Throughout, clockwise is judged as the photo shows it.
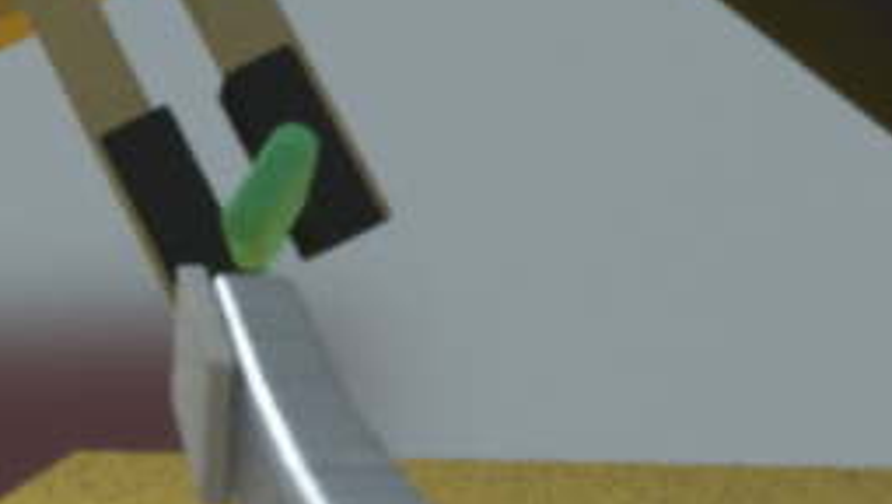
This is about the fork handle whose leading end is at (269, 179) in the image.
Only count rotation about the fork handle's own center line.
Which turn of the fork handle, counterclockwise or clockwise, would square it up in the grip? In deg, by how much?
clockwise, 29.9°
